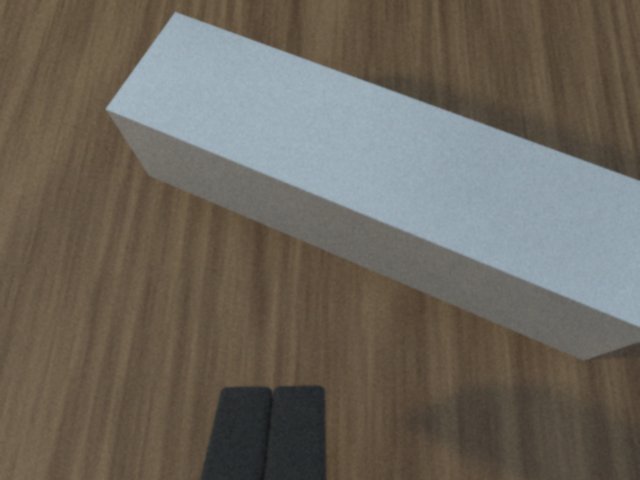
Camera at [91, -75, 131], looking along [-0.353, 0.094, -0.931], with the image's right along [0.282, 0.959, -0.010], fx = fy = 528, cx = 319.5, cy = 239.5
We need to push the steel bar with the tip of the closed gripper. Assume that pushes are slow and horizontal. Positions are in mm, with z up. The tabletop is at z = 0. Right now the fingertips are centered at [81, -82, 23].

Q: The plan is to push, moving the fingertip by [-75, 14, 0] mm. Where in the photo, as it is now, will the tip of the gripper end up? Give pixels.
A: [251, 87]

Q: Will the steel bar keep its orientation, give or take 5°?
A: No

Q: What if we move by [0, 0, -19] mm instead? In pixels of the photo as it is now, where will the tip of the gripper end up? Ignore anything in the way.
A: [281, 413]
